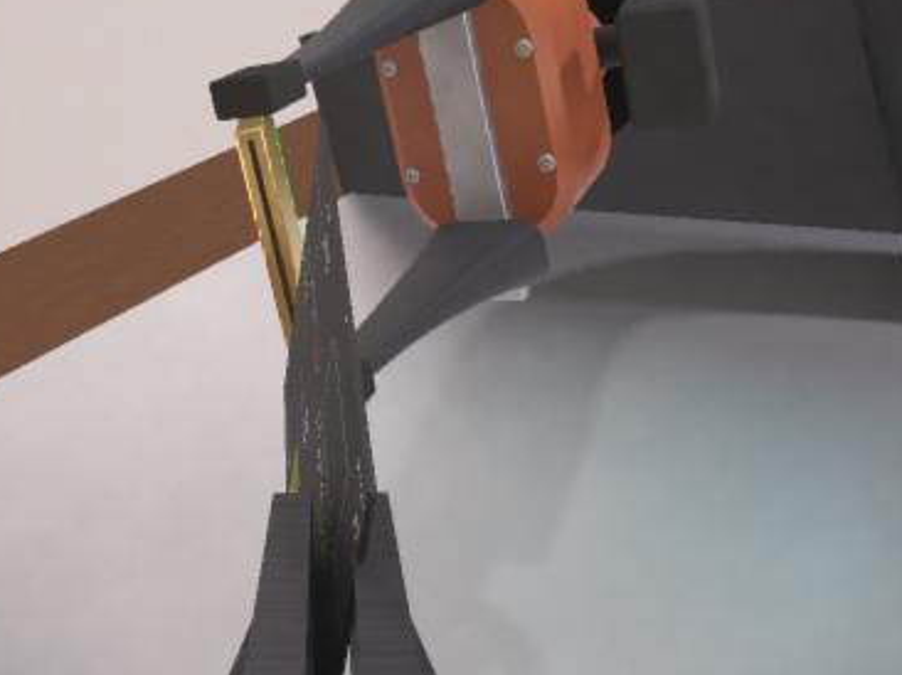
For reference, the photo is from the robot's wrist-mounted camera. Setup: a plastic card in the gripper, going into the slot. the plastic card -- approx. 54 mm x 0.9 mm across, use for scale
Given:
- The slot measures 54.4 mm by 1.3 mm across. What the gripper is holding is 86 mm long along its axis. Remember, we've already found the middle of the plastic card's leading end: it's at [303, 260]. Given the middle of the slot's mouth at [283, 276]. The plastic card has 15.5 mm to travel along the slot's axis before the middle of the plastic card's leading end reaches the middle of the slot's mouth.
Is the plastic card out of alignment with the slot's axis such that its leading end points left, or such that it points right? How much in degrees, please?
left, 2°

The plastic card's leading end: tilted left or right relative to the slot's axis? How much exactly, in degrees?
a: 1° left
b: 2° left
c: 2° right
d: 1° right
b

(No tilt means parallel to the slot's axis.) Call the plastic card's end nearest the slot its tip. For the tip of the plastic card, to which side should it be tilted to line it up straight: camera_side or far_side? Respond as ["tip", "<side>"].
["tip", "far_side"]

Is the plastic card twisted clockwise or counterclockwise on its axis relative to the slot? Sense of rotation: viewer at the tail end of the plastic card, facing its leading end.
clockwise

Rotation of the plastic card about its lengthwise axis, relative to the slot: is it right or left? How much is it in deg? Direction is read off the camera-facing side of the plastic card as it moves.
right, 20°

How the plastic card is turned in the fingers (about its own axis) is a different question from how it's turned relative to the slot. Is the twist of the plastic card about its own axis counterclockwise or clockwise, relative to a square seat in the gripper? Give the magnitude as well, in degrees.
clockwise, 8°

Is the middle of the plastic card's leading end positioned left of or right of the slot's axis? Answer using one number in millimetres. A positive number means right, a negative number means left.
3.7

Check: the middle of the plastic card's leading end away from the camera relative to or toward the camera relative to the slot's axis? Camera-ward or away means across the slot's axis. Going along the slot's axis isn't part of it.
toward

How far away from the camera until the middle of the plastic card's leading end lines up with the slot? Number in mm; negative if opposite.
8.1

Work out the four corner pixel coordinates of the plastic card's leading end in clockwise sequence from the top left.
[319, 126], [324, 127], [289, 381], [284, 381]

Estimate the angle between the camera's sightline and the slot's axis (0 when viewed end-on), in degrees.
18°

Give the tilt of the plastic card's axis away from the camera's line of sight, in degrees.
31°

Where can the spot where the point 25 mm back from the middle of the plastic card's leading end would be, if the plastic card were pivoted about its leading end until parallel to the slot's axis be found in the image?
[304, 310]

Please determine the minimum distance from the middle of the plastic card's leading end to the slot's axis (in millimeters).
8.9 mm
